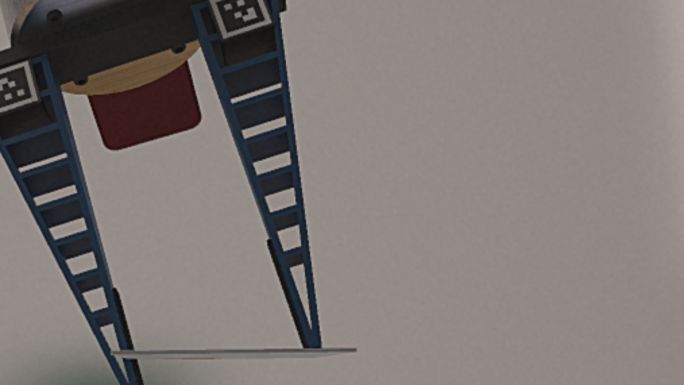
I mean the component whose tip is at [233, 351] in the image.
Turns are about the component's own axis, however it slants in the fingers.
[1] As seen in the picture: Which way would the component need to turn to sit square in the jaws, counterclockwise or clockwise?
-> Counterclockwise
